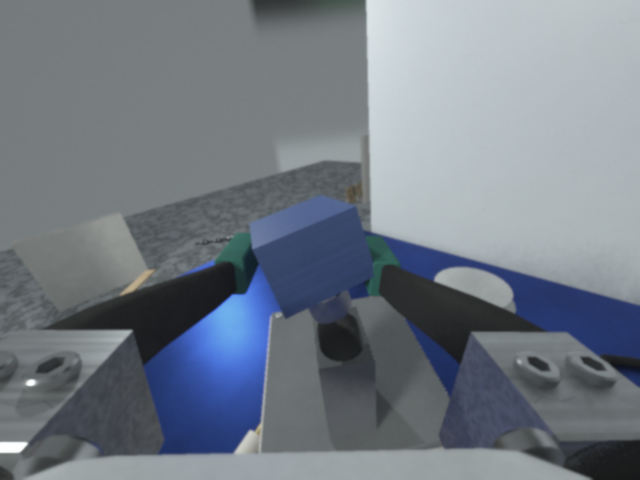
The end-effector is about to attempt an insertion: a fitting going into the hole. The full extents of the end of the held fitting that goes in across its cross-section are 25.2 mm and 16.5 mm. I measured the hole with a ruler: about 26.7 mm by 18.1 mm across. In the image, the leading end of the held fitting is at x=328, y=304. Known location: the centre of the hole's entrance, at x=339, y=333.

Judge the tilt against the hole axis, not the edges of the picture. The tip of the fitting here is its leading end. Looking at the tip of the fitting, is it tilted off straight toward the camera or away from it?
Toward
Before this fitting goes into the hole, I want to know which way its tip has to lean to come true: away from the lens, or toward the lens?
Away from the lens
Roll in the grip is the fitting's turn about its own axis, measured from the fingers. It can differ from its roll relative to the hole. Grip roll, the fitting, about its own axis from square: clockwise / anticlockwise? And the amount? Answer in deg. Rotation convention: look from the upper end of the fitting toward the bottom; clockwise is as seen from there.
Anticlockwise, 15°
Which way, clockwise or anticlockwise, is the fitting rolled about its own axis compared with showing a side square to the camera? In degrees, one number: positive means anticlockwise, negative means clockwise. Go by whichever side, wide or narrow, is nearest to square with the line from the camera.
6
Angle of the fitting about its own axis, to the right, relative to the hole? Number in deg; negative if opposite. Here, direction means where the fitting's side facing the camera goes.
12
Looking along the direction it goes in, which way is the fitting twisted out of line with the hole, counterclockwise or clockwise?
It's twisted 12° counterclockwise out of line.
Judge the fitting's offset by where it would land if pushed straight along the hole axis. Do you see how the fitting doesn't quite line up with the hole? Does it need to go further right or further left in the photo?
It needs to go further right.
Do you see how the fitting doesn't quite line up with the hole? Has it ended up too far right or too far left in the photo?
It's ended up too far left.
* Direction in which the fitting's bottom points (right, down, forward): [0.32, 0.89, 0.34]
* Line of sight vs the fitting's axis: 57°
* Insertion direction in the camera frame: [0.10, 0.89, 0.45]
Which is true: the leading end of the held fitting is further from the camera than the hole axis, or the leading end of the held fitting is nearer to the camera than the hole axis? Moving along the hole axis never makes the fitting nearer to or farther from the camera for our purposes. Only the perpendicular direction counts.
Further
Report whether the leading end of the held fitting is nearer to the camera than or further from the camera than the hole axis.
Further
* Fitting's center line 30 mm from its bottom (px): x=302, y=238
